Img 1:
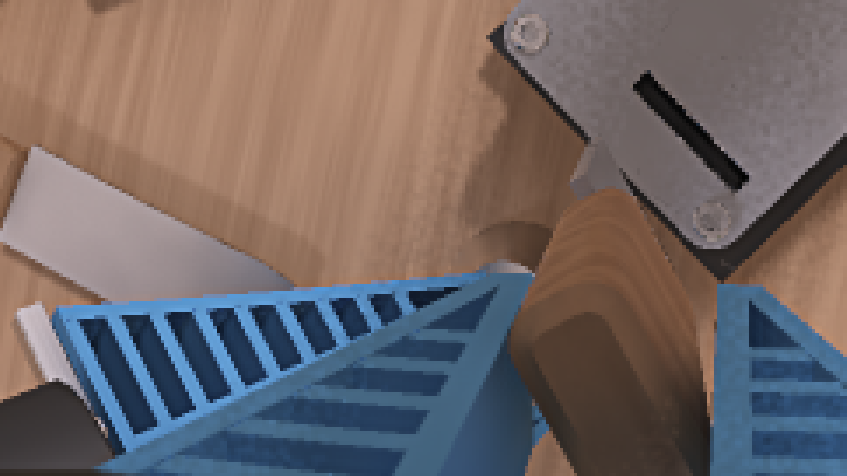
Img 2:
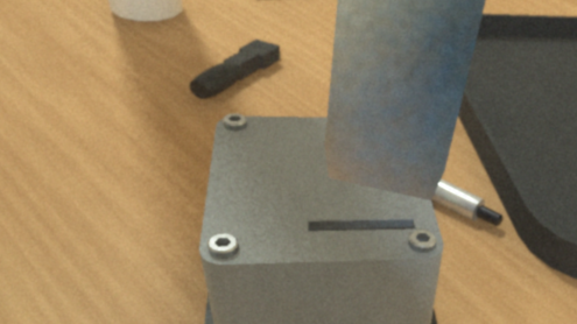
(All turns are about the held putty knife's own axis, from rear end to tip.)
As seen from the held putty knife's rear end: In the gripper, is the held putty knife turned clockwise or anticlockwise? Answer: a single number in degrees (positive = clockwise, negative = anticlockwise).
-31
